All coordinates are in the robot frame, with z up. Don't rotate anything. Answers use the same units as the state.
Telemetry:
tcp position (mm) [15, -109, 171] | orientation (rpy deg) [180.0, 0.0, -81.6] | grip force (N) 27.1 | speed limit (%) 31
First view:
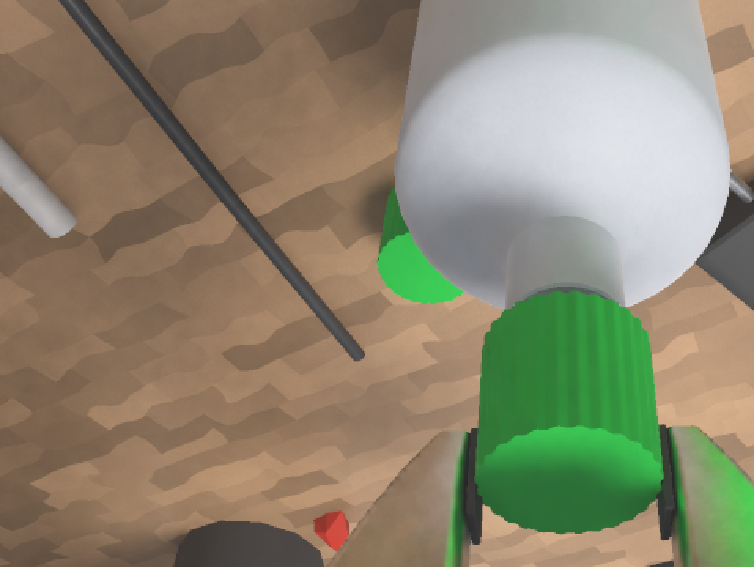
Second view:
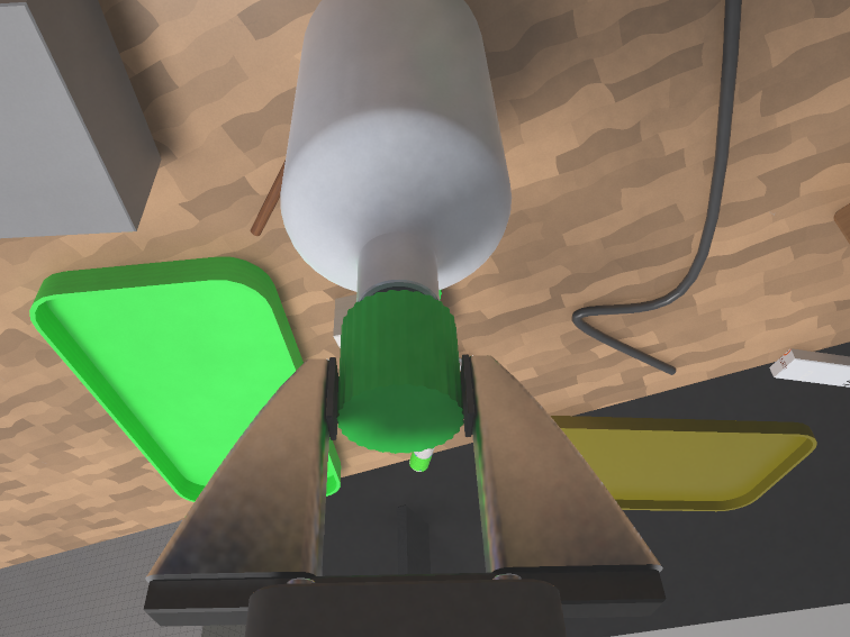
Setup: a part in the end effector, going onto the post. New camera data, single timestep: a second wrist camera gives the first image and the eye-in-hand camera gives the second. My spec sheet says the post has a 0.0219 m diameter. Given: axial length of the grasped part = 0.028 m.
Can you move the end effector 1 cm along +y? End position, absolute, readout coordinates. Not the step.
[15, -99, 171]
